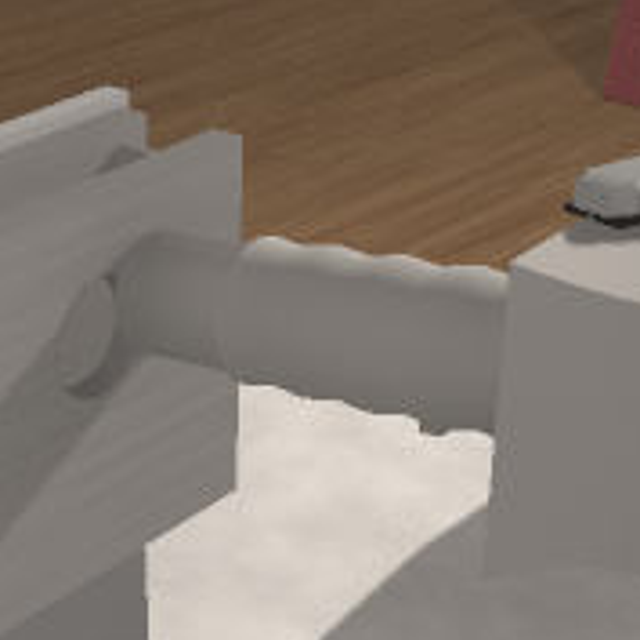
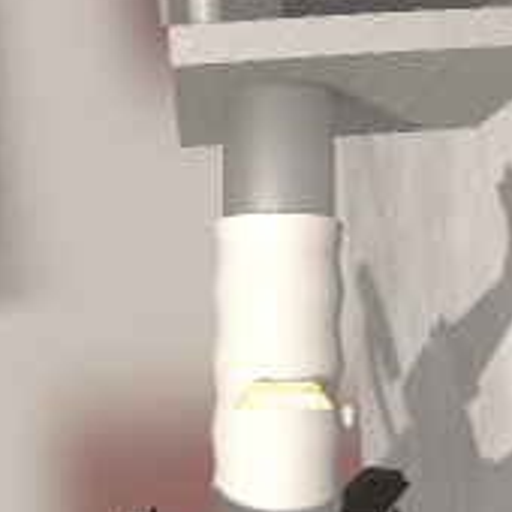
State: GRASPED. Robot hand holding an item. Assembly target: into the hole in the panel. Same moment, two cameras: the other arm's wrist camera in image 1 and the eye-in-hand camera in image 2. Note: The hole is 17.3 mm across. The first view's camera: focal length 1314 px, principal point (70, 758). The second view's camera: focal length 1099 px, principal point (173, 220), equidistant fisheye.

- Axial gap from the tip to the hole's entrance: 1 mm
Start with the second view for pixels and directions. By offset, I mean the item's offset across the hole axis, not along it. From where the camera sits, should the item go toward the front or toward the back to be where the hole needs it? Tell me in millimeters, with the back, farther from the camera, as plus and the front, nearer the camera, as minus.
+10 mm
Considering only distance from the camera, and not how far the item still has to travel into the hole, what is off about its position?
It is too close to the camera
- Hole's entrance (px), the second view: (297, 103)
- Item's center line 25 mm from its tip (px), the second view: (278, 260)
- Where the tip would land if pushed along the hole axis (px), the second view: (278, 92)
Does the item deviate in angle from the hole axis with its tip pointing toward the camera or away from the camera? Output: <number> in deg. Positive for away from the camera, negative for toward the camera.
+4
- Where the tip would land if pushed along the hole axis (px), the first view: (146, 290)
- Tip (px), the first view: (151, 291)
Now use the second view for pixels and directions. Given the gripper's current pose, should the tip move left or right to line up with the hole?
Right
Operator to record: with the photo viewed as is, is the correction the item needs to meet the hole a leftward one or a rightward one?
Rightward
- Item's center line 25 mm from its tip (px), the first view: (292, 318)
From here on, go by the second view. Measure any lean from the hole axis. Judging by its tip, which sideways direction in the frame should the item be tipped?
Left
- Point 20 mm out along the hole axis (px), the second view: (308, 225)
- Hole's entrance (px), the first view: (100, 338)
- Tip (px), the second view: (278, 98)
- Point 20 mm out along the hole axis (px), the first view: (203, 378)
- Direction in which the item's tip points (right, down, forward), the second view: [0.02, -0.99, 0.17]
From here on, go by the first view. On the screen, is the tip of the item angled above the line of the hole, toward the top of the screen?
No
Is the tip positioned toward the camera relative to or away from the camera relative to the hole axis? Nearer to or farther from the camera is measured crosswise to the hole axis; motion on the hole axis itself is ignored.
Away
